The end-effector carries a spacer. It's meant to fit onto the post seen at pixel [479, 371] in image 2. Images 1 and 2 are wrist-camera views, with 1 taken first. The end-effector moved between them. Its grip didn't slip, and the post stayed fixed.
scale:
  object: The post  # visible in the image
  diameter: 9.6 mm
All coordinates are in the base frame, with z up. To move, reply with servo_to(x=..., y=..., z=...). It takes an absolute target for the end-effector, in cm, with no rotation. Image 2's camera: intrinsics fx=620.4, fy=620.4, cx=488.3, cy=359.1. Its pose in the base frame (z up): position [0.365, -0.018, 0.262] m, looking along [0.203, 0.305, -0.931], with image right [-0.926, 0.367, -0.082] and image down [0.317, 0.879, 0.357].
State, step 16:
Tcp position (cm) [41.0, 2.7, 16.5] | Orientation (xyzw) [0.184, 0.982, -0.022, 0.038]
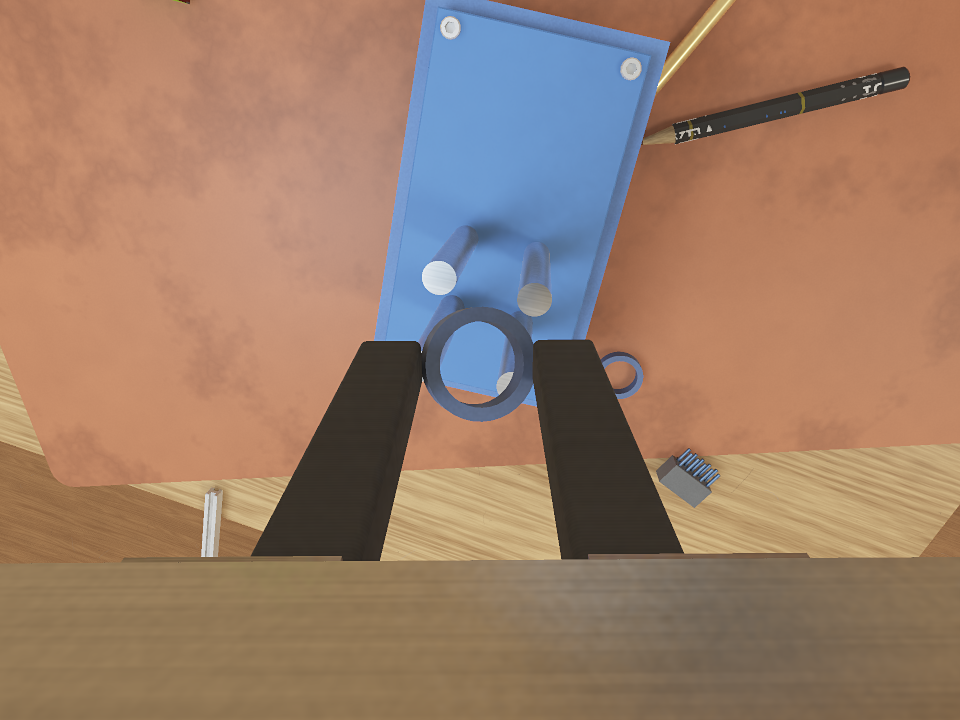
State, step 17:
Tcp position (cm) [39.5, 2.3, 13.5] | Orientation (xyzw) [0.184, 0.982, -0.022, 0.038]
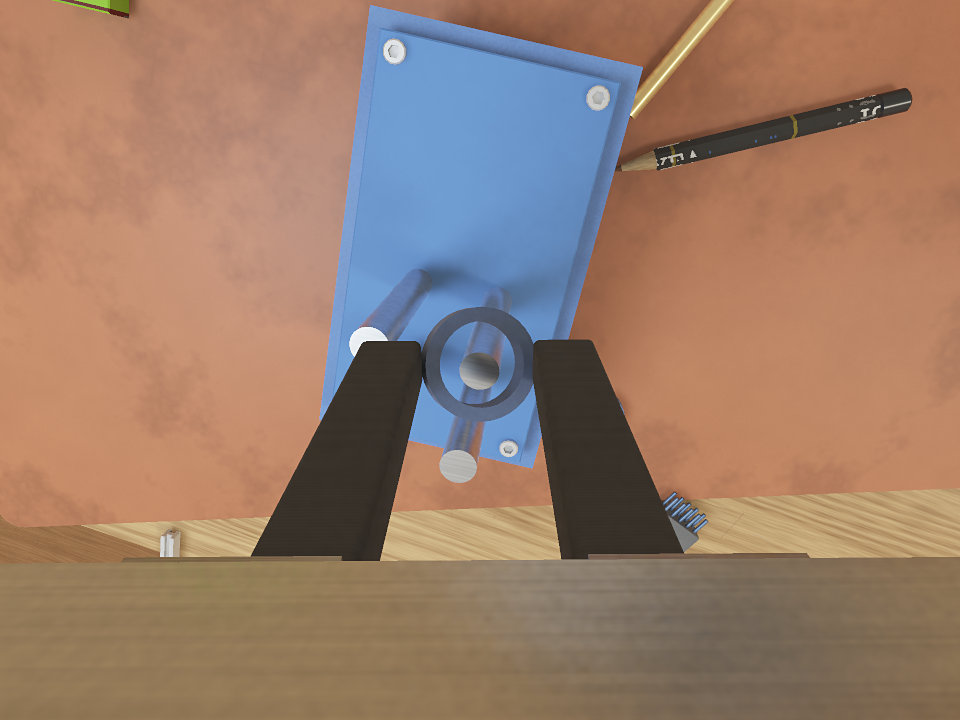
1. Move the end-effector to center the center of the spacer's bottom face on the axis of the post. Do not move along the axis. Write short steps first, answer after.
Now at [39.5, 2.3, 13.5]
Move by [0.1, 0.4, 0.0]
x: 39.5 + 0.1 = 39.6
y: 2.3 + 0.4 = 2.7
z: 13.5 + 0.0 = 13.5
=> servo_to(x=39.6, y=2.7, z=13.5)
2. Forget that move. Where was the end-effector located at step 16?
[41.0, 2.7, 16.5]
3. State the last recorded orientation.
[0.184, 0.982, -0.022, 0.038]
